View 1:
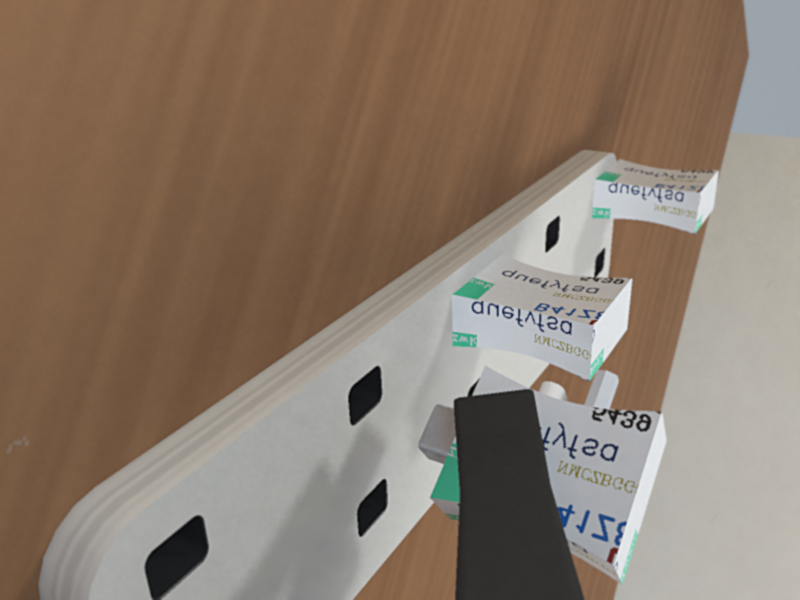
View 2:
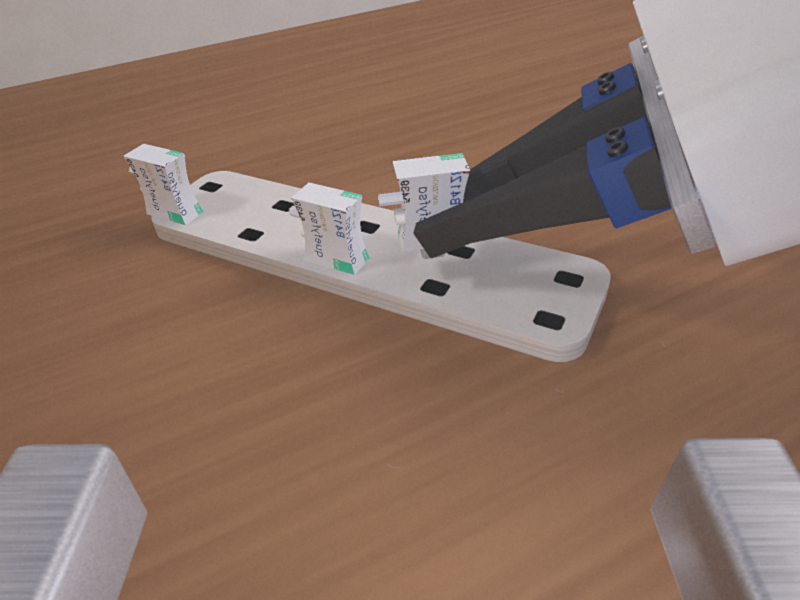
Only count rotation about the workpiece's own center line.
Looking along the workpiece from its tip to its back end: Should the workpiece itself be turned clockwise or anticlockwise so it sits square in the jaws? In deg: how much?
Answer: Anticlockwise, 19°
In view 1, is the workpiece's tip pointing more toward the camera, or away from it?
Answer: Away
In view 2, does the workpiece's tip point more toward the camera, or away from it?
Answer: Away
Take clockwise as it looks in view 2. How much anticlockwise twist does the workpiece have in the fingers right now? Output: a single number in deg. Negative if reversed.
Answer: 19
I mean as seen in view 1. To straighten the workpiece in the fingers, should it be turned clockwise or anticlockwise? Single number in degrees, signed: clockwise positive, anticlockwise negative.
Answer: 19
